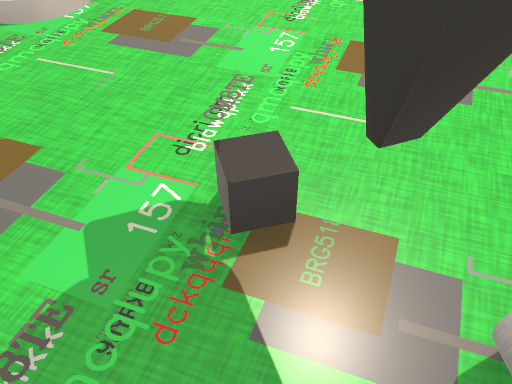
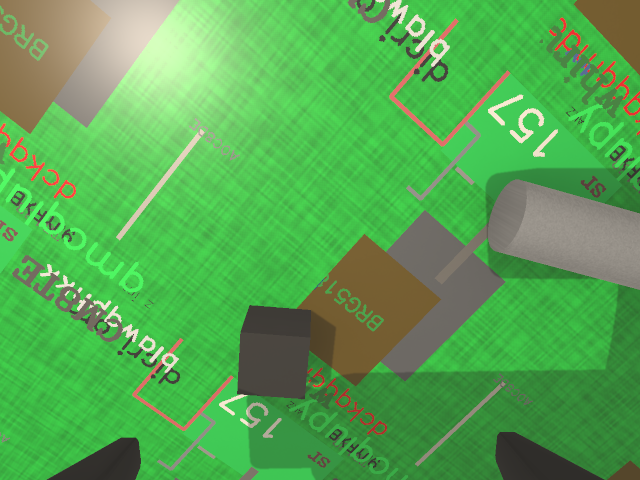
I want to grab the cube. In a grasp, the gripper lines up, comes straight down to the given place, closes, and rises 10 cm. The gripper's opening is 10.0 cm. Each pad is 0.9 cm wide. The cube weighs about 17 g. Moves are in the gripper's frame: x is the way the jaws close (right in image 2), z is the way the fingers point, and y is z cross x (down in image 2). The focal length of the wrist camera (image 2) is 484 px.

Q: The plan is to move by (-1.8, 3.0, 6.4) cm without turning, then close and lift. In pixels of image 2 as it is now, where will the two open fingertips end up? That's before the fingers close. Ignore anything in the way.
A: (157, 409) and (393, 406)

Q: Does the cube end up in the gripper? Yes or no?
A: No

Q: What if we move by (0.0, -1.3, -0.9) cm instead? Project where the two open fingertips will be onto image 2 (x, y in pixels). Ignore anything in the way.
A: (121, 430) and (513, 424)

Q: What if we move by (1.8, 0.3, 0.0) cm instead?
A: (205, 458) and (559, 453)

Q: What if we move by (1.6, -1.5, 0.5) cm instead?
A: (197, 393) and (549, 388)

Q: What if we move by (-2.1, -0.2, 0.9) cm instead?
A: (77, 425) and (415, 420)

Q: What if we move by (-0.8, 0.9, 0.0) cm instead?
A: (115, 479) and (466, 474)

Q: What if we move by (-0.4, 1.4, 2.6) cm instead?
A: (159, 434) and (453, 430)

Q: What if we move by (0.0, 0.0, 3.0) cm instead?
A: (170, 391) and (464, 387)
